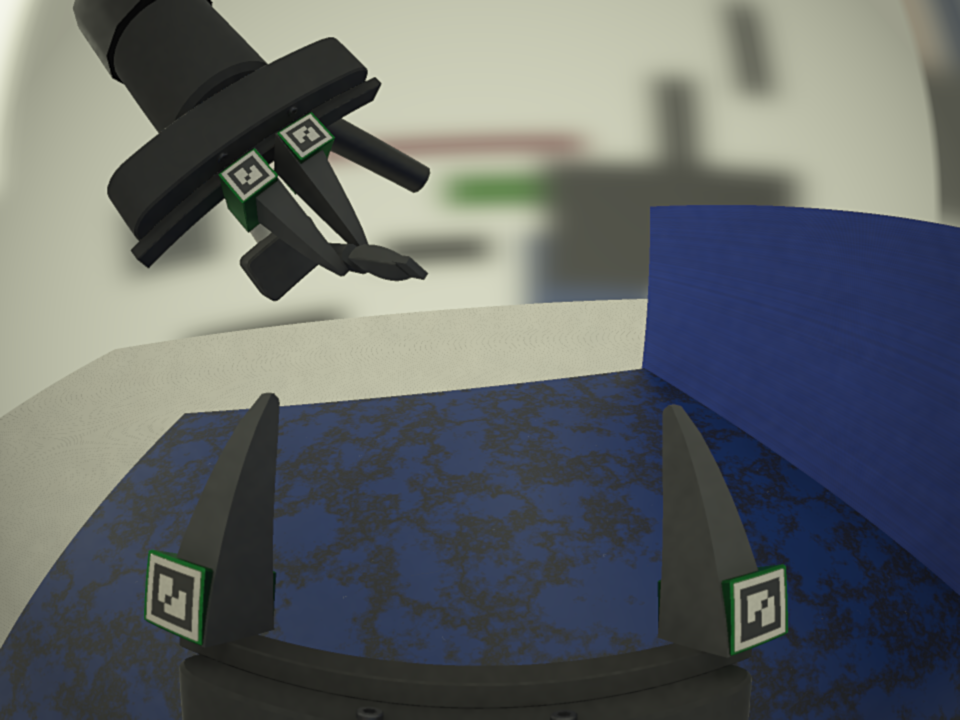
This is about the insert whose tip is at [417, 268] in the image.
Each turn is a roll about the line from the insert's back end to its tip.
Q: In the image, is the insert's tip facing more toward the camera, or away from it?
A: Toward

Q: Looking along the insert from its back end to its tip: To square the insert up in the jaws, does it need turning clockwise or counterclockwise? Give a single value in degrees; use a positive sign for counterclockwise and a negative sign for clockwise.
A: 16.8

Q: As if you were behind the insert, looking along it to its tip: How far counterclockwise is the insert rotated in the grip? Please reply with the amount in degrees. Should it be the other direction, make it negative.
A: -16.8

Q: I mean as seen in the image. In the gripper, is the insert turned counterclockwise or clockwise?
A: Counterclockwise

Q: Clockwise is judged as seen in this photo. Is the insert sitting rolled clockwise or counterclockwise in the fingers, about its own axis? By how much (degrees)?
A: 16.8 deg counterclockwise
